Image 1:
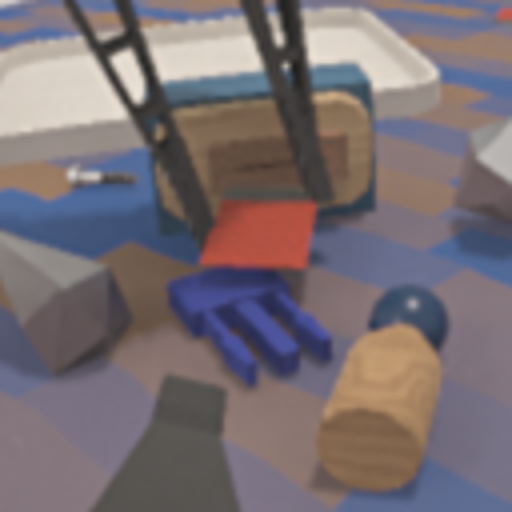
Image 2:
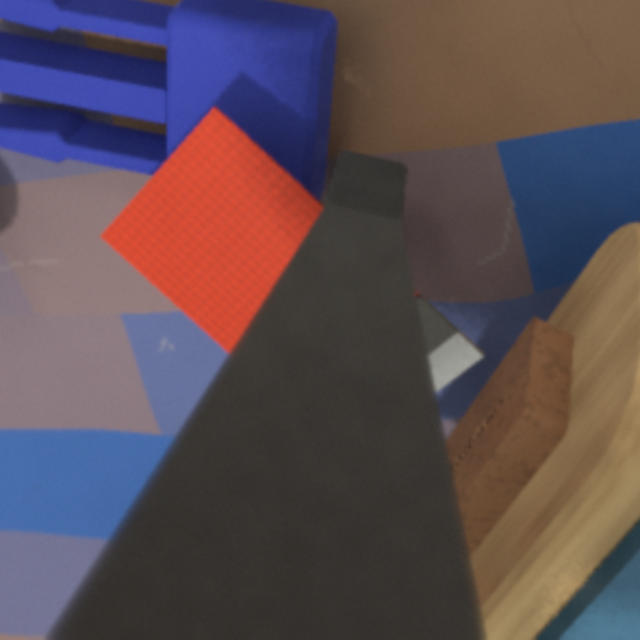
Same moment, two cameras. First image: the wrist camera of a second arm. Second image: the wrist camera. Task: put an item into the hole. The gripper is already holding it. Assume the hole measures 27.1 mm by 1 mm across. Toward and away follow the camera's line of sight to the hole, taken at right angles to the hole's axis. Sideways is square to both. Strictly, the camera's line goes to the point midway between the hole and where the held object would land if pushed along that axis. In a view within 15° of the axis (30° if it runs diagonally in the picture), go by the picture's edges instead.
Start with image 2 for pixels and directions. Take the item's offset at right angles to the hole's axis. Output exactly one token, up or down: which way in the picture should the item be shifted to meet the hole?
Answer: down
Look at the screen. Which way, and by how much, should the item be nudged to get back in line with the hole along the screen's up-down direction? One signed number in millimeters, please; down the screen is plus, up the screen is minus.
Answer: +4.1 mm
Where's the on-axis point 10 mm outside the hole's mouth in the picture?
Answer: (374,433)
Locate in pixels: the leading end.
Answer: (412,409)
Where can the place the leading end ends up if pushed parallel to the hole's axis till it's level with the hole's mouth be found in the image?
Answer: (465,435)
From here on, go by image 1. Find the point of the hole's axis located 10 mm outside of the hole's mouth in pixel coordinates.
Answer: (284,177)
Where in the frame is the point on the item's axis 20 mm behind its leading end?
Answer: (263,221)
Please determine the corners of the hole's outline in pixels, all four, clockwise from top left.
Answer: (234,168), (324,158), (325,161), (234,171)
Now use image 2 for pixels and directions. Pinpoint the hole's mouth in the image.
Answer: (450,470)
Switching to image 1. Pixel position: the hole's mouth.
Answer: (279,164)
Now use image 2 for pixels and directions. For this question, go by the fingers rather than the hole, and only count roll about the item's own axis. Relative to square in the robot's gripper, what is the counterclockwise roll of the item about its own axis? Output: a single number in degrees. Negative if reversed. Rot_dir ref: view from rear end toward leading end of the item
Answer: -13
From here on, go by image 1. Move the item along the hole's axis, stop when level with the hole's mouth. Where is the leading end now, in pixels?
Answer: (270,175)
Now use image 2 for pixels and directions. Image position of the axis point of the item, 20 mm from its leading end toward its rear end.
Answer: (288,296)
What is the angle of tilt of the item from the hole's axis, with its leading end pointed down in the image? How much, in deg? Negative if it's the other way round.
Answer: 15
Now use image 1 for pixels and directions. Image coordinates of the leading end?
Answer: (273,184)
